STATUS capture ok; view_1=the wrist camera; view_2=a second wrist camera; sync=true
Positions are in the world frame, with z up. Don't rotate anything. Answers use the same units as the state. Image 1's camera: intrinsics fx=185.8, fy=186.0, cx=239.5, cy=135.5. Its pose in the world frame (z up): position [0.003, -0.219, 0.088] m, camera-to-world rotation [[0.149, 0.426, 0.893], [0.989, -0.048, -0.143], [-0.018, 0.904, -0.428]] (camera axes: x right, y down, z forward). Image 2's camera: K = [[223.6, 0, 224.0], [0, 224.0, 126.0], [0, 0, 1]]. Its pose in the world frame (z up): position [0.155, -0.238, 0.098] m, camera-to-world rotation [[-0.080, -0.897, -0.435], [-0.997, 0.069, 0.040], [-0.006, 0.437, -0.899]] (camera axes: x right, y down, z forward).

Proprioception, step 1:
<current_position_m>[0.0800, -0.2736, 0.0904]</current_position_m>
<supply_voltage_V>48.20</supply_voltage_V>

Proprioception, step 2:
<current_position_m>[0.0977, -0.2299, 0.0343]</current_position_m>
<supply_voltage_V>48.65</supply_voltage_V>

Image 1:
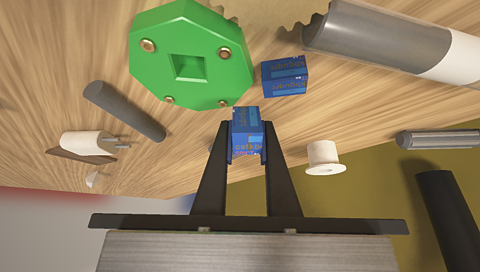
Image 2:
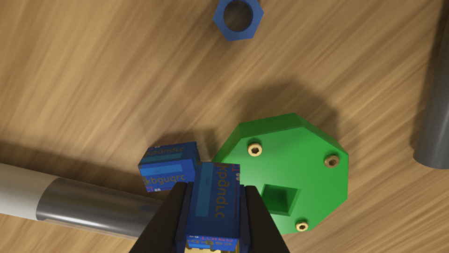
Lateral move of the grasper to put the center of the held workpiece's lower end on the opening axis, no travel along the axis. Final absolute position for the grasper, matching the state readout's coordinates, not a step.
[0.0684, -0.2563, 0.0343]
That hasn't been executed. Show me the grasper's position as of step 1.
[0.0800, -0.2736, 0.0904]
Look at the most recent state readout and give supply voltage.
48.65 V
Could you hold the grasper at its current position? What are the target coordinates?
[0.0977, -0.2299, 0.0343]
